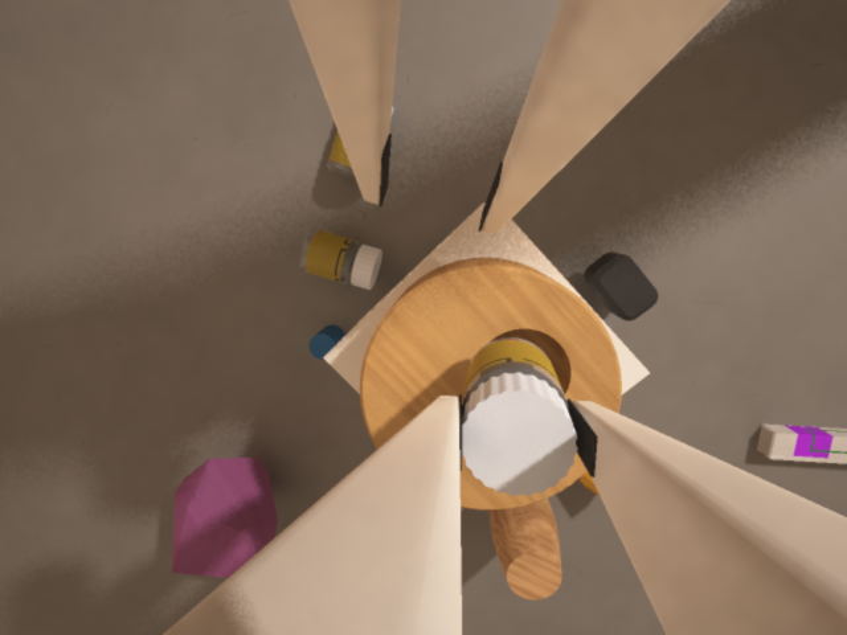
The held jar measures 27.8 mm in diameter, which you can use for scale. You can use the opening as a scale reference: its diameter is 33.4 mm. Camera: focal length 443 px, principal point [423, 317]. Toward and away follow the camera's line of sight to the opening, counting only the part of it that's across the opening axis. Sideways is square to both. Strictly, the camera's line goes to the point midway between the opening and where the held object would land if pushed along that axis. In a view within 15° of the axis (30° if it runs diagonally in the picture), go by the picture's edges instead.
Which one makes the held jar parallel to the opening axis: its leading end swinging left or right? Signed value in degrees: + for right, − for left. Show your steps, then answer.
Leading end at [510, 376]
30 mm back along its center line: [514, 415]
If it were straight, that would be at [523, 416]
The difference has a component of 8.1 px left
At about 3.84 px/mm, that's 8.1 / 3.84 = 2.1 mm
Its rear end leans asin(2.1 / 30) = 4° that way, so its leading end points right
So: -4
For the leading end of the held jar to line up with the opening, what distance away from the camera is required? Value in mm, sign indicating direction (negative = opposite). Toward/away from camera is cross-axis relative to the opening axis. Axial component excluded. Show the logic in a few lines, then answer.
Leading end at [510, 376], opening at [522, 374]
Gap along the axis ≈ 10.8 mm
Pushed straight in, it lands at [506, 366]
Its miss has a component of 13.1 px toward the camera
Scale that way ≈ 2.71 px/mm
Offset = 13.1 / 2.71 = 4.8 mm
So: 4.8
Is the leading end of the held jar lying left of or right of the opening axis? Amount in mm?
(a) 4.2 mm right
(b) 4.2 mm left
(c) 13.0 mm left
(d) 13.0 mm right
b
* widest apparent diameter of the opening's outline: 96 px
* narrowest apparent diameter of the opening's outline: 89 px
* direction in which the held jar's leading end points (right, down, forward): [0.15, -0.21, 0.97]
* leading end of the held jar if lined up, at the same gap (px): [527, 385]
